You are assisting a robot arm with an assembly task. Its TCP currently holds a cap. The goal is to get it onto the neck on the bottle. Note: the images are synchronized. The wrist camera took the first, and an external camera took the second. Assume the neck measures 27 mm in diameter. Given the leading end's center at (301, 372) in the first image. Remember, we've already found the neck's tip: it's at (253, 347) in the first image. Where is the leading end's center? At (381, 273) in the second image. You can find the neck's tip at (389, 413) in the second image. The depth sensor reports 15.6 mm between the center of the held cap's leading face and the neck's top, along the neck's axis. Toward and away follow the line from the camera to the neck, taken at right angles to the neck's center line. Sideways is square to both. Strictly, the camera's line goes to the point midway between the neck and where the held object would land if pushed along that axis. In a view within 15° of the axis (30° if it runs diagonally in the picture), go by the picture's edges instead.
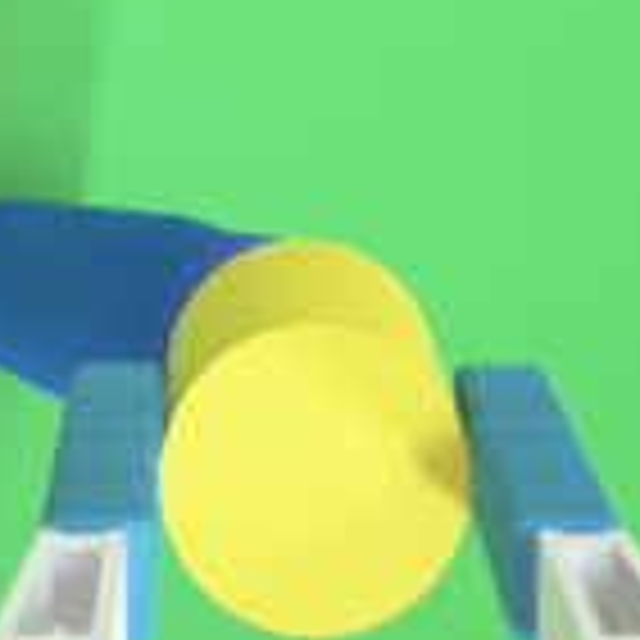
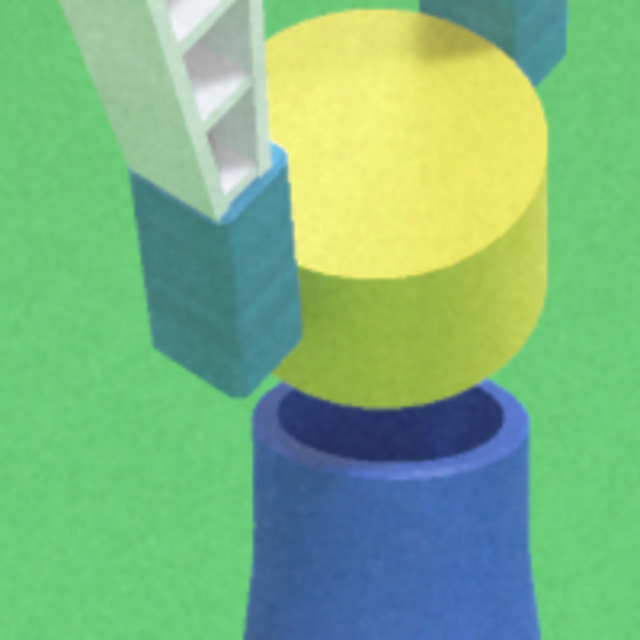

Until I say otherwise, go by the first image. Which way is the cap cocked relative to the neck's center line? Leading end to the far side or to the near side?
far side
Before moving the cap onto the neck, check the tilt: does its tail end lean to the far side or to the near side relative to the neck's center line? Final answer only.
near side
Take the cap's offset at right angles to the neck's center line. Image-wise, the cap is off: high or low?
Low
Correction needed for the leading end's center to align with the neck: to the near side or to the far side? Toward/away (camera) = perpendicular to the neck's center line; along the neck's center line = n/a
far side
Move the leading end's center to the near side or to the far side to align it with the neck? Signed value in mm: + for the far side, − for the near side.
+2
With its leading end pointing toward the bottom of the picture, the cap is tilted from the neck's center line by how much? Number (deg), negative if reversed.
-25
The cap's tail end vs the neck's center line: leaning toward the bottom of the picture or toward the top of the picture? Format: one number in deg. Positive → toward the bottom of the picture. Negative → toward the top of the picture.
+25
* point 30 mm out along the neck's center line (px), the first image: (380, 383)
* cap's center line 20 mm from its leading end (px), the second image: (374, 146)
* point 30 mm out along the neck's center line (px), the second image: (387, 126)
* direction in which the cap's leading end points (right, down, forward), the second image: [0.16, 0.67, 0.73]
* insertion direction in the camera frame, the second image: [0.06, 0.96, 0.28]
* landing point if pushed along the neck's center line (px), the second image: (382, 421)
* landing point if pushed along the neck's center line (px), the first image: (241, 354)
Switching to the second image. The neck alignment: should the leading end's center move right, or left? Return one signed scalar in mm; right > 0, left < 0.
+1
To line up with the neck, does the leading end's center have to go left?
no
